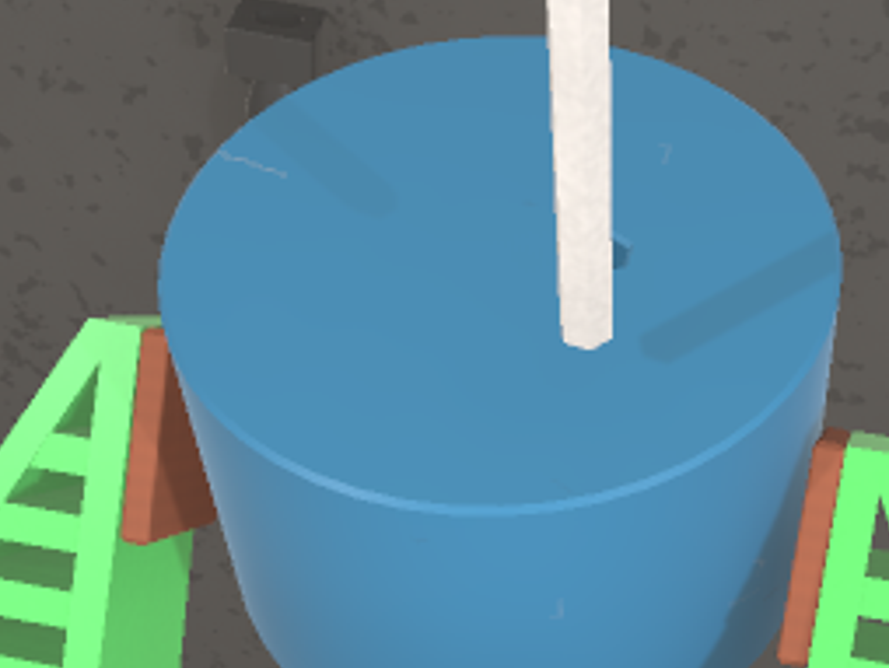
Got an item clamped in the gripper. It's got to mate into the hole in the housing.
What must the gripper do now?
Twist the item 20° clockwise, as seen from its tail end. Shift the item 1.3 mm right and 13.5 mm farther from the camera. Then slide it straight in.
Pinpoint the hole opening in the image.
(602, 250)
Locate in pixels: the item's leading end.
(586, 332)
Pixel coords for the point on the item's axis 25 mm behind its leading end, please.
(578, 22)
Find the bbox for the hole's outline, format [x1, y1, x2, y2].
[577, 232, 627, 268]
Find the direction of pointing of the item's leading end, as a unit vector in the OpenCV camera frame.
[-0.01, 0.60, 0.80]
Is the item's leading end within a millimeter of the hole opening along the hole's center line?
No
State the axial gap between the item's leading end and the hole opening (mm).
5.4 mm
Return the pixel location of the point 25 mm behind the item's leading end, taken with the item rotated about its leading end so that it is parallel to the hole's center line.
(578, 22)
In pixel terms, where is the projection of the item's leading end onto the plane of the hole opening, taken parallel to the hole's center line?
(587, 385)
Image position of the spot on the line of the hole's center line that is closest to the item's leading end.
(601, 195)
